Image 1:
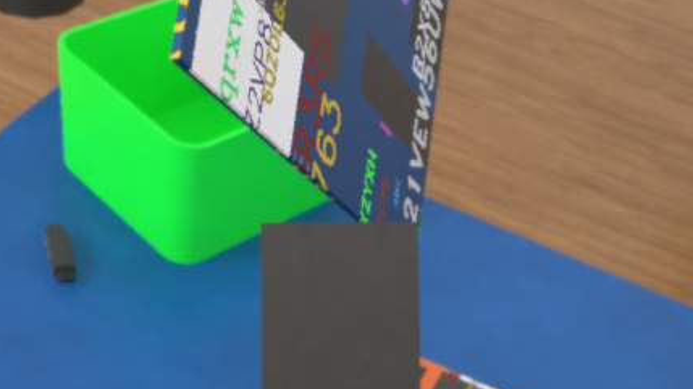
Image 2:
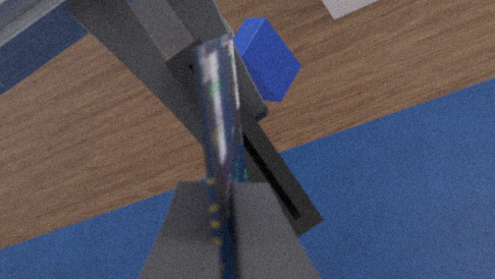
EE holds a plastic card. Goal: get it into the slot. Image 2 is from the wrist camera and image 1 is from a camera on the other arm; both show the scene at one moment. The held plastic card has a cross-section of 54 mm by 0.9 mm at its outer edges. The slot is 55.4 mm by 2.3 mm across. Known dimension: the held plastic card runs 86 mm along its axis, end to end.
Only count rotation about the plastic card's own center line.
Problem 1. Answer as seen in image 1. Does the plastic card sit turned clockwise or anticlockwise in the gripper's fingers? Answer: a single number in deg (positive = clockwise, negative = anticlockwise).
+8
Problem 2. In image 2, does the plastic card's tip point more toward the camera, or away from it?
away
